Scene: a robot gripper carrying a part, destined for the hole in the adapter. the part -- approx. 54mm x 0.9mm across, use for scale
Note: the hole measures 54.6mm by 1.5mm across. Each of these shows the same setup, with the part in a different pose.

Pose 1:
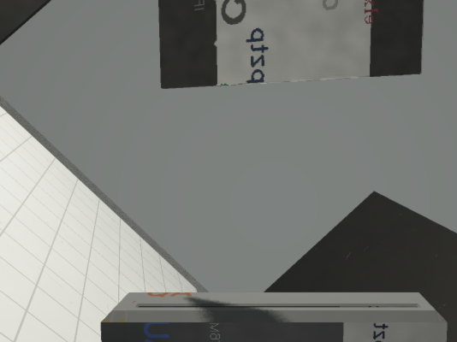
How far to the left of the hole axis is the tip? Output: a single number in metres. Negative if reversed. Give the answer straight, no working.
0.0005

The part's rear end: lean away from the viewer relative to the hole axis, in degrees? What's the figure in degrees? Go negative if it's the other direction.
0

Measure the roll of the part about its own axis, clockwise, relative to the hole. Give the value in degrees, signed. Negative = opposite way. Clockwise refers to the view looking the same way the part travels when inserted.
26
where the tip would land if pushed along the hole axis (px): (275, 300)
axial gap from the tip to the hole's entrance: 0.0430 m

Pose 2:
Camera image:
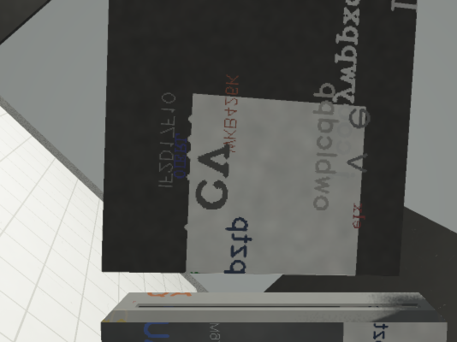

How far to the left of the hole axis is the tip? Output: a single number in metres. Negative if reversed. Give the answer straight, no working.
0.0038

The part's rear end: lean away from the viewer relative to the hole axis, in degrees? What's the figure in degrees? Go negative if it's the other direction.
4

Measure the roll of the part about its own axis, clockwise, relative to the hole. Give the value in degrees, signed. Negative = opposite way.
-10
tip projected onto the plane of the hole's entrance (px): (257, 316)
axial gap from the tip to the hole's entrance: 0.0080 m

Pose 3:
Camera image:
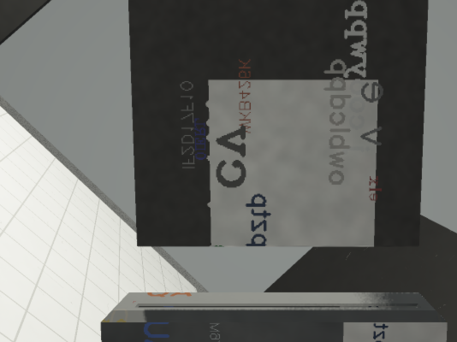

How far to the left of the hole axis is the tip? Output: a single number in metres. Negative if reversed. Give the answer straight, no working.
0.0000

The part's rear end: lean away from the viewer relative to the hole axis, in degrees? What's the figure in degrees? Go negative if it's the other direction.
0

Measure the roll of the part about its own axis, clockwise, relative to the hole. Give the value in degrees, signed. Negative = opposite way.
0
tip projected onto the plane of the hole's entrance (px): (277, 305)
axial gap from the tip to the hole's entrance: 0.0117 m

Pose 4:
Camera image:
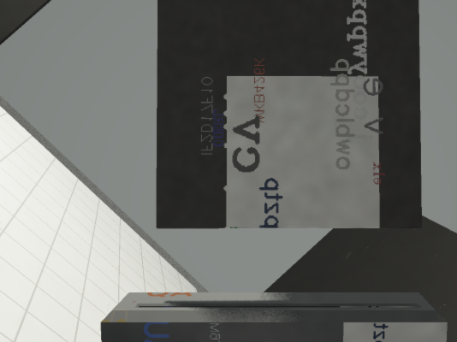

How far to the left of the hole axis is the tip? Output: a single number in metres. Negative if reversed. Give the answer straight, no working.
-0.0023

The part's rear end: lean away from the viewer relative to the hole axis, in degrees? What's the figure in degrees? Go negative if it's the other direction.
10

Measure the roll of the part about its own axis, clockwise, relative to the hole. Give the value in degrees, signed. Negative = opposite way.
-1
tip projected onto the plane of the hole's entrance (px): (289, 295)
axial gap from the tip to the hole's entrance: 0.0142 m

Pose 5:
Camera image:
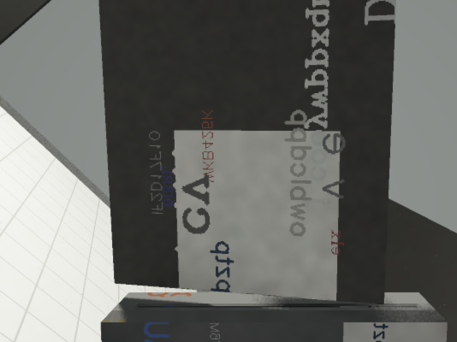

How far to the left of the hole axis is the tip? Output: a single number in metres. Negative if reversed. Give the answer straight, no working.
0.0070

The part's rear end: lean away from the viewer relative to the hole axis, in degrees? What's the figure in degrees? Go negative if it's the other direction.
-2

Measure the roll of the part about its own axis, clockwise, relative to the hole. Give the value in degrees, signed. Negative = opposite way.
13
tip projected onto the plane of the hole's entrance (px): (241, 305)
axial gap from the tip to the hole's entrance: 0.0026 m

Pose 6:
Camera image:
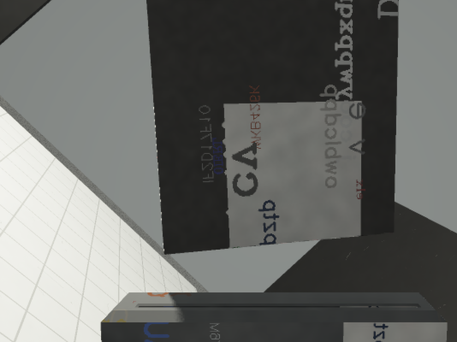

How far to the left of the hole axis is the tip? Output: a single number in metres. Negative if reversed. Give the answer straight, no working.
-0.0015

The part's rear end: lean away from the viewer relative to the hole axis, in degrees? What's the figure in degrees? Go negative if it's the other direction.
-4

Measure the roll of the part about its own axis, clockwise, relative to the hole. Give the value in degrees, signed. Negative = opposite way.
-15
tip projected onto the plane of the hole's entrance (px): (285, 280)
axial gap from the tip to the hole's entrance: 0.0089 m

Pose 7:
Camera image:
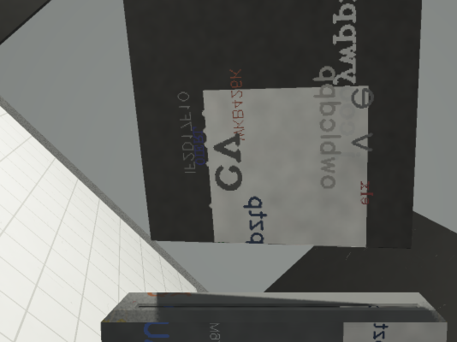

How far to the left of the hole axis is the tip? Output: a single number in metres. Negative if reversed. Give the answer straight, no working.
0.0006

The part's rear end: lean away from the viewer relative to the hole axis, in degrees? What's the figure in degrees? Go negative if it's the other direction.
-9

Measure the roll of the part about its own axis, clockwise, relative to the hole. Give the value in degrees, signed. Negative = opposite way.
11
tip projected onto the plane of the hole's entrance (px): (275, 295)
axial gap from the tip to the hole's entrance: 0.0109 m

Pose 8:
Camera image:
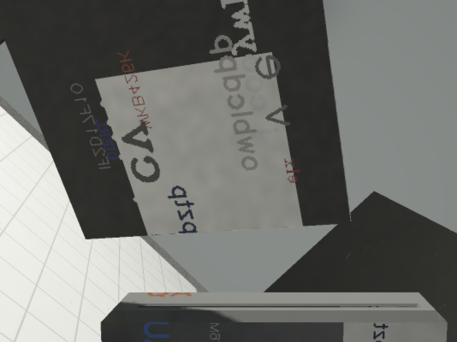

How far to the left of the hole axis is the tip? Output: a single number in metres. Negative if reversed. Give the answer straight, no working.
0.0131

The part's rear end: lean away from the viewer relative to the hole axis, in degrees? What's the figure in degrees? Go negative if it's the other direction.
-19

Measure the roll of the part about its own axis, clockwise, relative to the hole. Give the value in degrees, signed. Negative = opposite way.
13
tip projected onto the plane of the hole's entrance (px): (210, 305)
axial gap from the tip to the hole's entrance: 0.0147 m
